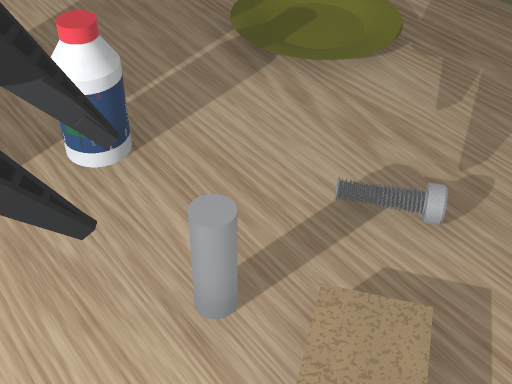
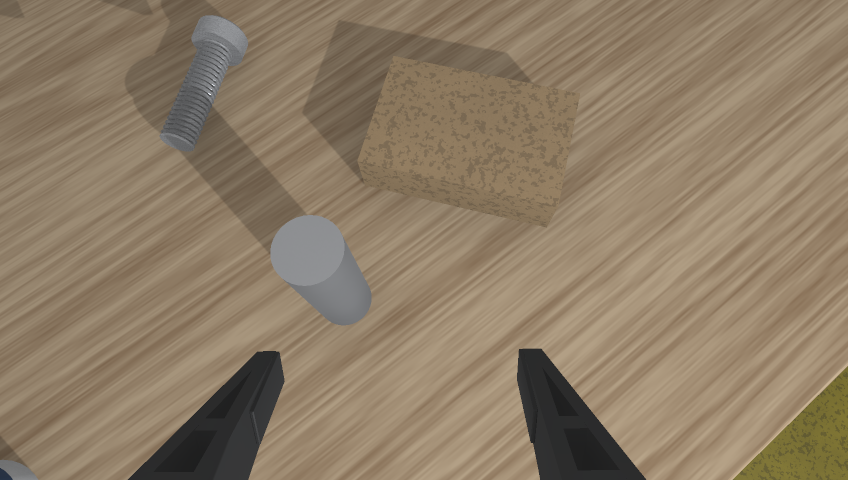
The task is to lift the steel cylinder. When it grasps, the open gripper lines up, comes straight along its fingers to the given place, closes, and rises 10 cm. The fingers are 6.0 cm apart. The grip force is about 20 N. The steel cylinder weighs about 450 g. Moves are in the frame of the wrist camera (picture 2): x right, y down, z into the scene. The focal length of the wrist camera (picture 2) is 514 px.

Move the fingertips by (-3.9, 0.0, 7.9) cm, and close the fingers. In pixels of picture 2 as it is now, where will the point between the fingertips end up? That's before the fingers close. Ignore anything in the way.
(314, 318)

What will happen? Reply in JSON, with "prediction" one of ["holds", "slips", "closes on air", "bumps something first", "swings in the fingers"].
{"prediction": "closes on air"}
